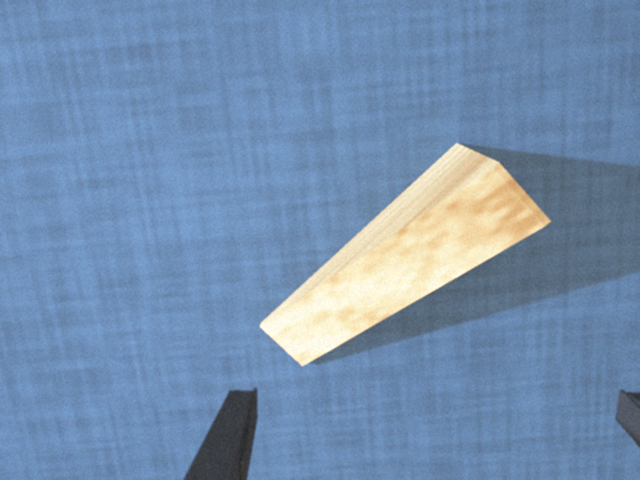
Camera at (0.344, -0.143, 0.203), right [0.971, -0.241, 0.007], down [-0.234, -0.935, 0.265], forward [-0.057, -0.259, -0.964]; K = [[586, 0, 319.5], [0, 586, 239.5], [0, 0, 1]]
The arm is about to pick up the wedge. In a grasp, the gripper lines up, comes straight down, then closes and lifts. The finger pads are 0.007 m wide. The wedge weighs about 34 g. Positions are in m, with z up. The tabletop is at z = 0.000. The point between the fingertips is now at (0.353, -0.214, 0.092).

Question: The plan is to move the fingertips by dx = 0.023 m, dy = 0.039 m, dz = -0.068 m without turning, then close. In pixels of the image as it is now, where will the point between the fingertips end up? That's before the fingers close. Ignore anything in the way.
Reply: (443, 159)

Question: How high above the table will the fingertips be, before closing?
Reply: 0.024 m

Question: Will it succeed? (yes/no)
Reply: no

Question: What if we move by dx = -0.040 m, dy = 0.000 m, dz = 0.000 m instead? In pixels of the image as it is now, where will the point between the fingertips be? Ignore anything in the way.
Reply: (257, 443)
